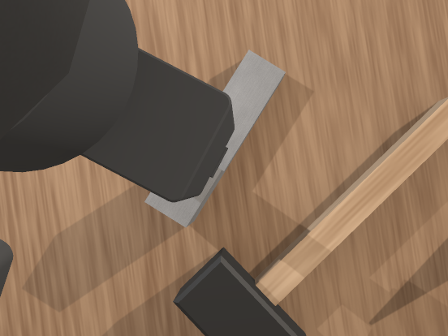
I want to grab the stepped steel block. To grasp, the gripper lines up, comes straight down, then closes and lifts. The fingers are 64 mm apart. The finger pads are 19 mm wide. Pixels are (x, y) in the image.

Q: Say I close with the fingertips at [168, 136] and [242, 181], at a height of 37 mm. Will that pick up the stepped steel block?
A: Yes
